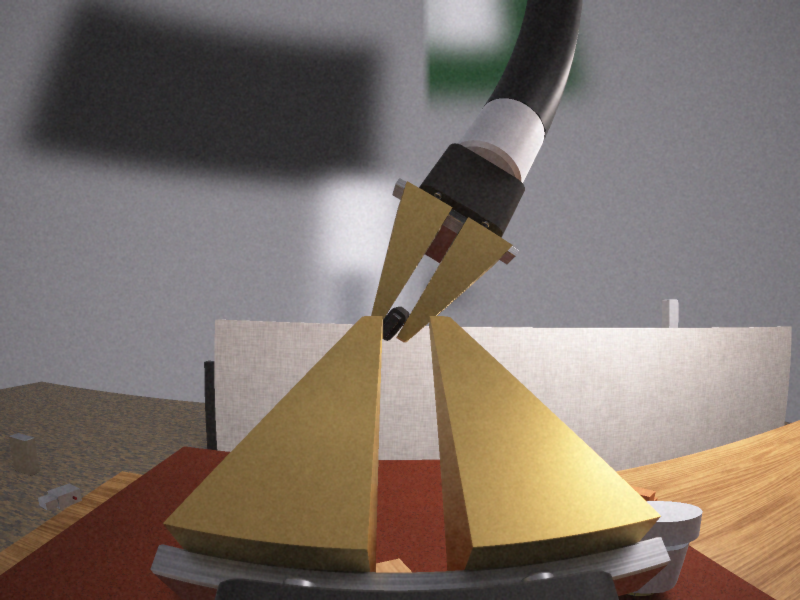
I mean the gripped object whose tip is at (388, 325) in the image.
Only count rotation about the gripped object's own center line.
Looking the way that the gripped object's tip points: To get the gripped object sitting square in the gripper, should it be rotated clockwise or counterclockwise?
Clockwise

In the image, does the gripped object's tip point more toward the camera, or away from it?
Toward
